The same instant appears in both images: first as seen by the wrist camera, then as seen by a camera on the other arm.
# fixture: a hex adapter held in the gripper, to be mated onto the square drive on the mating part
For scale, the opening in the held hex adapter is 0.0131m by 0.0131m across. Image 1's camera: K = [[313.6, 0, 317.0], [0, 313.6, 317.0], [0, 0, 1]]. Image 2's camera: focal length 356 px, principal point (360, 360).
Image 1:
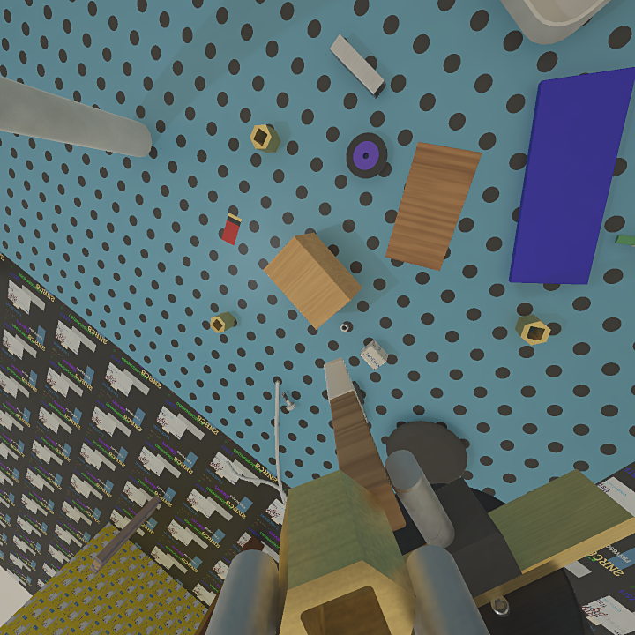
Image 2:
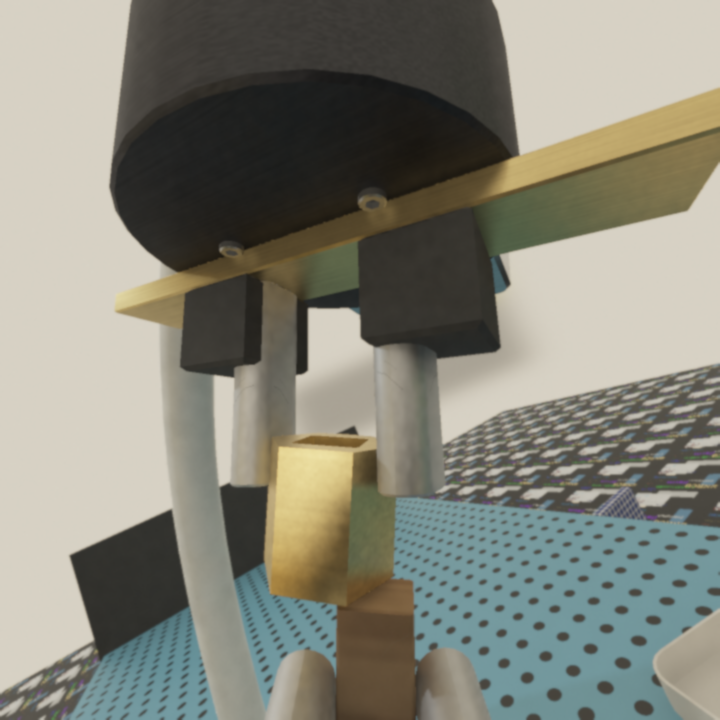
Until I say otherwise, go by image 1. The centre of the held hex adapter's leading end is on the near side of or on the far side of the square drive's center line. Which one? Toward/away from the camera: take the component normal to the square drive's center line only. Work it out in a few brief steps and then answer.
Image 1: leading end at (329, 517), square drive at (374, 513)
Image 2: leading end at (326, 568), square drive at (377, 593)
Let g be the gap along the axis, d the offset away from image 1's camera, and s the offset to the right in image 1
s ≈ -11.3 mm
In image 1 it looks -1.5 mm out along the axis: 0.62 g + 0.78 d + 0.07 s = -1.5
In image 2 it looks 4.0 mm out along the axis: 0.91 g - 0.39 d - 0.13 s = 4.0
Solving: g = 1.8 mm, d = -2.3 mm
So: Near side
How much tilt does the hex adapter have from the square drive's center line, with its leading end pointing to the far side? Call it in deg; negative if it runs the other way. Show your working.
Leading end at (329, 517)
20 mm back along its center line: (343, 600)
If it were straight, that would be at (335, 597)
The difference has a component of 4.6 px to the far side
At about 4.9 px/mm, that's 4.6 / 4.9 = 0.9 mm
Its rear end leans asin(0.9 / 20) = 3° that way, so its leading end points to the near side
So: -3
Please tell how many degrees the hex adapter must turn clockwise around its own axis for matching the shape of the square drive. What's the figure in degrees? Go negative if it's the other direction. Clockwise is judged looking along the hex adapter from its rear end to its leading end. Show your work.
Across its leading end, its midline runs from (283, 536) to (376, 499)
Matched to the square drive, that would run from (283, 537) to (375, 497)
So it's rolled about 2° clockwise
So: -2
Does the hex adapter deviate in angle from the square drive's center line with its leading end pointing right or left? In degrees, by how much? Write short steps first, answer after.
Leading end at (329, 517)
20 mm back along its center line: (343, 600)
If it were straight, that would be at (335, 597)
The difference has a component of 7.1 px right
At about 5.4 px/mm, that's 7.1 / 5.4 = 1.3 mm
Its rear end leans asin(1.3 / 20) = 4° that way, so its leading end points left
So: 4° left
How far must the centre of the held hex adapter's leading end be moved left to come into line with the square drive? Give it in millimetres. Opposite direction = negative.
-11.3
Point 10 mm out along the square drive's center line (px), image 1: (383, 545)
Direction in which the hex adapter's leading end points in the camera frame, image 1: [-0.08, -0.13, 0.99]
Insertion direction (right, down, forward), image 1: [-0.01, -0.10, 1.00]
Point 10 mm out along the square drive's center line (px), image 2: (377, 534)
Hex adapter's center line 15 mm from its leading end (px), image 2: (330, 490)
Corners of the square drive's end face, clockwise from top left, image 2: (349, 575), (413, 579), (413, 616), (335, 609)
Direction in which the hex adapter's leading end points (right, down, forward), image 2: [-0.04, 1.00, -0.08]
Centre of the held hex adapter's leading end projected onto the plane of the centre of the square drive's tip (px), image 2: (326, 578)
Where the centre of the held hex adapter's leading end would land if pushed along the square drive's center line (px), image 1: (329, 512)
